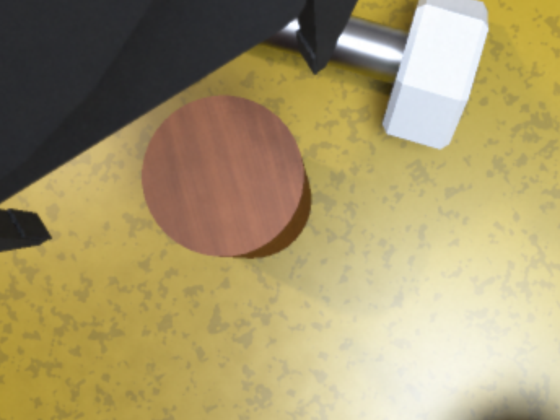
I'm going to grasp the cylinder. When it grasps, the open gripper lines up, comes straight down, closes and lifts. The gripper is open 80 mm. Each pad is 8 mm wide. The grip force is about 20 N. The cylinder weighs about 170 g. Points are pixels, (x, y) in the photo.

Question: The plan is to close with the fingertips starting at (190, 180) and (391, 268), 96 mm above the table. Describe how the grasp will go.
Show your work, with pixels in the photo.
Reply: Way in: a finger hits the cylinder at (173, 184).
Answer: A finger hits the cylinder on the way in.
